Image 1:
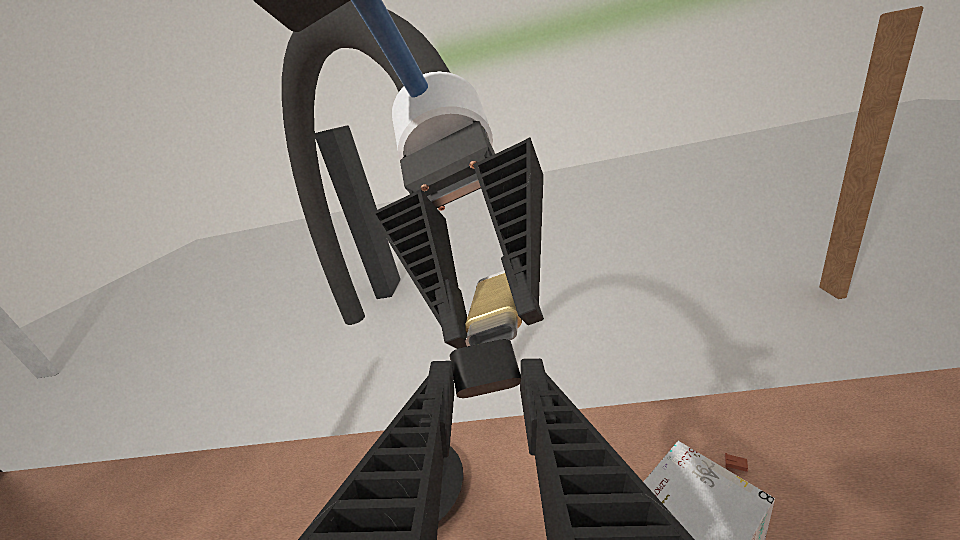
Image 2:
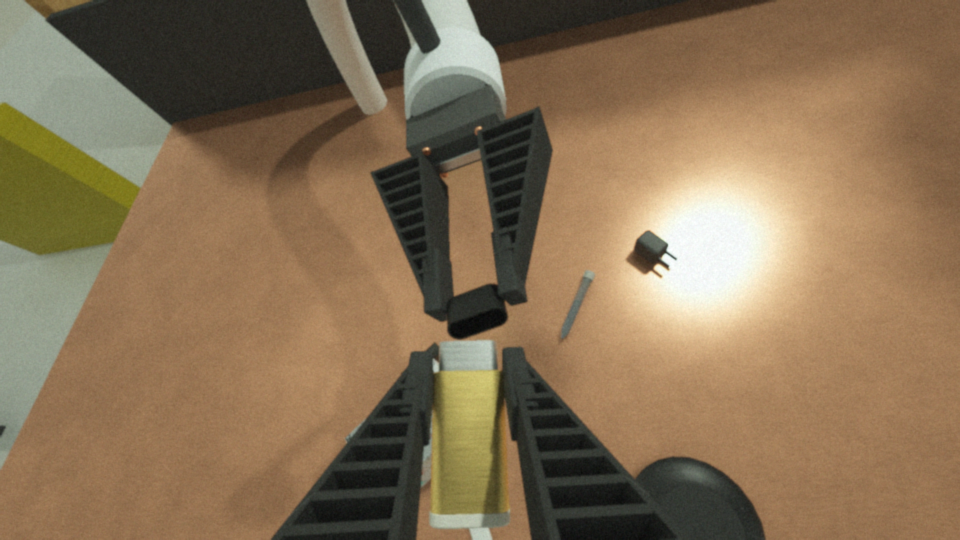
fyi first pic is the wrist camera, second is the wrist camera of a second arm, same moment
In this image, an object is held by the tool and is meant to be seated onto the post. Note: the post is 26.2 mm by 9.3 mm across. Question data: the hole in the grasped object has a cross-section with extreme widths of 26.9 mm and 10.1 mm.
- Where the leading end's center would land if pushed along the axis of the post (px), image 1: [482, 339]
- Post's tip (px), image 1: [491, 337]
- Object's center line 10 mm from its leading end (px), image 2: [475, 310]
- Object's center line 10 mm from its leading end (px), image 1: [485, 369]
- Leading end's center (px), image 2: [477, 324]
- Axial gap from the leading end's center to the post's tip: 8 mm
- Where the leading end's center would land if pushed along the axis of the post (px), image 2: [477, 342]

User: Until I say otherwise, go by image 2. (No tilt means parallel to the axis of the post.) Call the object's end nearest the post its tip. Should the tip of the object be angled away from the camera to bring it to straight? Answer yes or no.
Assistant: yes

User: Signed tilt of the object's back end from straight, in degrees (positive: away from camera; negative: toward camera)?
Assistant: +36.7°
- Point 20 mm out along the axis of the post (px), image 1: [487, 361]
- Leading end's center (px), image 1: [480, 349]

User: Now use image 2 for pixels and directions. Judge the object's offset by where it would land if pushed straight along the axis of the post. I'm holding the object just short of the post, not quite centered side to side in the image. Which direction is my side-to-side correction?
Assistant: Leftward.
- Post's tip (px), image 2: [468, 342]

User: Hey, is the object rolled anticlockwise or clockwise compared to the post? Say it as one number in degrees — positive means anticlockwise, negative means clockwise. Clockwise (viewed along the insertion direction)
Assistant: -19.6
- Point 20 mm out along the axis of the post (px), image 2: [467, 300]

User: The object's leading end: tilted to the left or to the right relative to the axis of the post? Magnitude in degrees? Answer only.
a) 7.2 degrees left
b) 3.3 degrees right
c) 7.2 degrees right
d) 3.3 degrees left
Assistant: b

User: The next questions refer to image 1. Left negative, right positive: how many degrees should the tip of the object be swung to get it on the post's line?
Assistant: 21.5°

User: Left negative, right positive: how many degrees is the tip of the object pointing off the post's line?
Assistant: -21.5°
